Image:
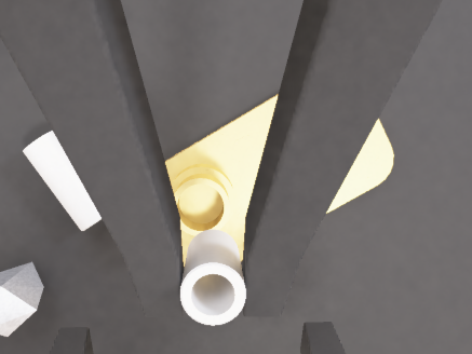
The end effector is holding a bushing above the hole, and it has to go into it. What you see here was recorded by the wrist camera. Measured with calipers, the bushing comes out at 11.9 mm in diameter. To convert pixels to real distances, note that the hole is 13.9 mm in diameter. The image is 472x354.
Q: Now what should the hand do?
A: Move the bushing 3.6 mm left and 3.9 mm up in the image. Then push it straight in.
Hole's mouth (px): (200, 207)
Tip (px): (212, 254)
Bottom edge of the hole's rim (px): (200, 231)
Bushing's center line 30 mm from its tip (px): (213, 294)
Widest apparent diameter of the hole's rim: 47 px
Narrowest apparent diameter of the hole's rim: 47 px
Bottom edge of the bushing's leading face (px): (213, 279)
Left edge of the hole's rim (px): (177, 207)
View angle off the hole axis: 9 degrees
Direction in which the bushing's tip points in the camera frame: [-0.01, -0.31, 0.95]
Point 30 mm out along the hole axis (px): (198, 227)

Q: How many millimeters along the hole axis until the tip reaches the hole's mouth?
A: Hard to tell from nearly end-on: probably 26 to 45 mm. A side view would help.
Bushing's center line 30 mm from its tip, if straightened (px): (213, 294)
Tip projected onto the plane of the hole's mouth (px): (212, 220)
